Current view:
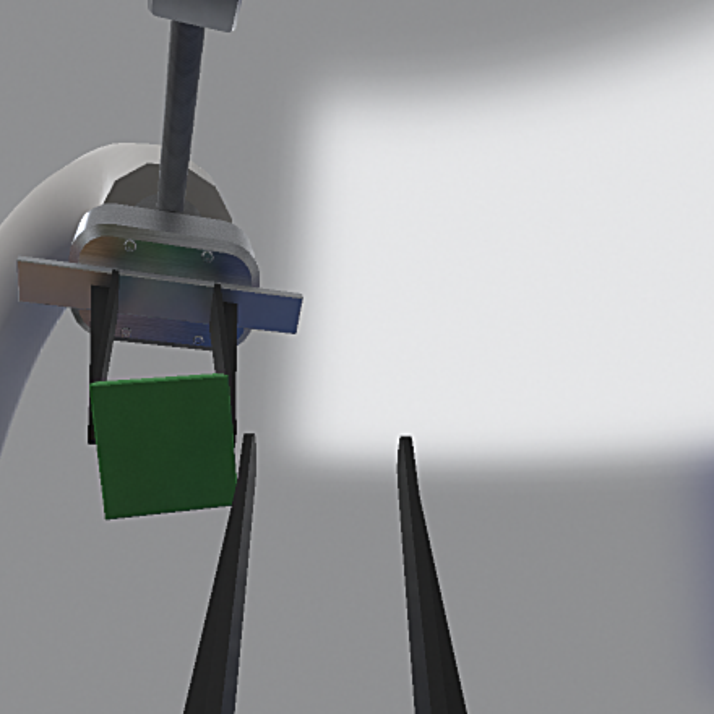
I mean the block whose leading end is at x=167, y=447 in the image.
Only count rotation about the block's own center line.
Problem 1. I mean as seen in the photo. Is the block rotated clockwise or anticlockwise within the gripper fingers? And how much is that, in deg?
Anticlockwise, 10 degrees
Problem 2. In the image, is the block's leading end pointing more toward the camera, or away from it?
Toward
